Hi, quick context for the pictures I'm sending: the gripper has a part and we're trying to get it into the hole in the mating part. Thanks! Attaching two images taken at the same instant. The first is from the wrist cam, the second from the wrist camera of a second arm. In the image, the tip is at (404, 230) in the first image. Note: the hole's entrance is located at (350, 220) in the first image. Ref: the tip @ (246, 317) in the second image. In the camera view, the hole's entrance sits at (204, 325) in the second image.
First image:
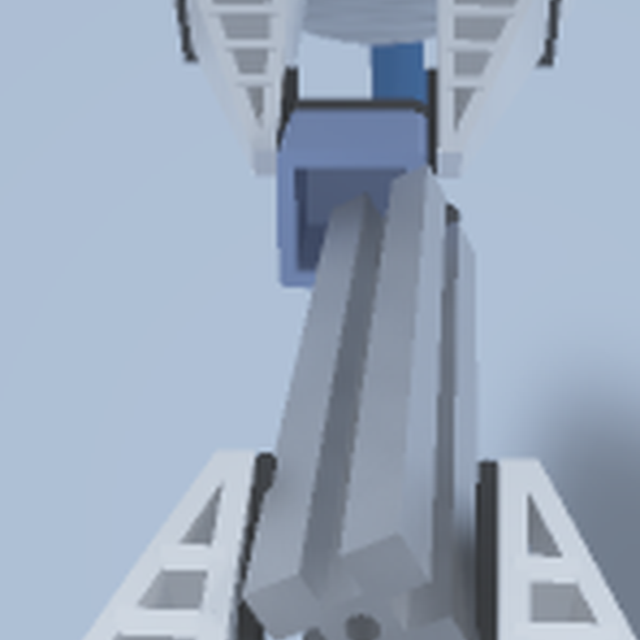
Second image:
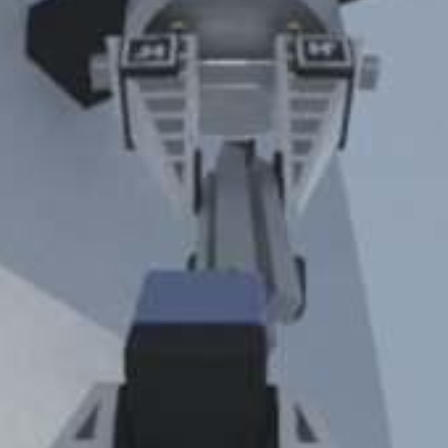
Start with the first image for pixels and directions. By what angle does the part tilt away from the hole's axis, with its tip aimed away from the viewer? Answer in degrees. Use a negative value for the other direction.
-2
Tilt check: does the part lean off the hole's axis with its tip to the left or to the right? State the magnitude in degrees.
Right, 1°
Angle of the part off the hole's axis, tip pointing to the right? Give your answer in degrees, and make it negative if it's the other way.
+1
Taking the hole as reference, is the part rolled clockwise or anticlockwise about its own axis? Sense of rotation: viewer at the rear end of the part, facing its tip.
Anticlockwise
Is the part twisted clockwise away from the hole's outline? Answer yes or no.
No
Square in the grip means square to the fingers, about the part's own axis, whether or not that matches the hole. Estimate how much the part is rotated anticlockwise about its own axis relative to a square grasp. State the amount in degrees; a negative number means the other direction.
+28
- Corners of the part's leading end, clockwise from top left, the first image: (332, 208), (428, 163), (475, 253), (381, 295)
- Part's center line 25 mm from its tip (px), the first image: (396, 305)
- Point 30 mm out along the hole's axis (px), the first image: (338, 302)
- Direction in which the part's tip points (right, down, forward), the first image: [0.02, -0.56, 0.83]
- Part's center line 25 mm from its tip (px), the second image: (243, 264)
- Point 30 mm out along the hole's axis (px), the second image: (210, 266)
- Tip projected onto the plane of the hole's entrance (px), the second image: (247, 322)
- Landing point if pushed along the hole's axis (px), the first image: (404, 225)
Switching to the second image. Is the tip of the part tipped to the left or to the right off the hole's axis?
Right
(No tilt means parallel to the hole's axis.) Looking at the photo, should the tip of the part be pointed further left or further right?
It should be pointed further left.
